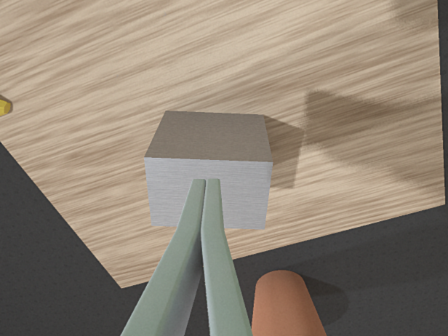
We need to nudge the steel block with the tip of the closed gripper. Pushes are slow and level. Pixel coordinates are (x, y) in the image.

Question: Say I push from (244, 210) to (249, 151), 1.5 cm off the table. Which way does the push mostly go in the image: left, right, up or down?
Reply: up

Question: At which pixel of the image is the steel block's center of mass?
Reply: (211, 165)

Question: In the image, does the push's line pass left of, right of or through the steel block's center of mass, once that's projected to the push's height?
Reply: Right of it

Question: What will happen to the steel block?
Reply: It slides, and turns counterclockwise by about 35° (seen from above).
